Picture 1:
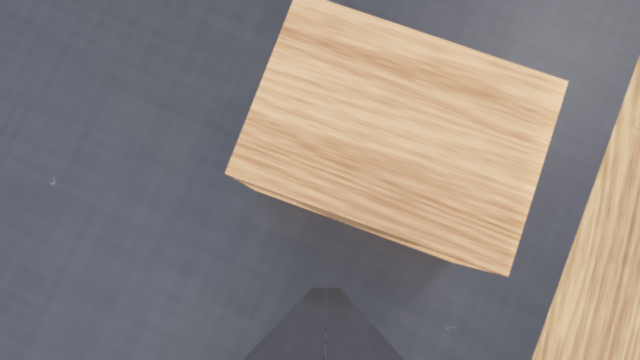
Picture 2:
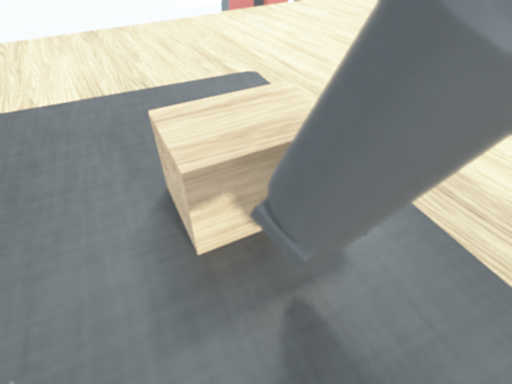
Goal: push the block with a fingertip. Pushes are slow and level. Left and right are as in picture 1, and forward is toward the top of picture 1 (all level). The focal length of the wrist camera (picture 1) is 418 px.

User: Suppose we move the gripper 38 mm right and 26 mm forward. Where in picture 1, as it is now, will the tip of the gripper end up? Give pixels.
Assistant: [430, 222]

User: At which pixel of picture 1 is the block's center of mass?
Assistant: [385, 145]

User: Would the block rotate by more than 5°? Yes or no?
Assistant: Yes
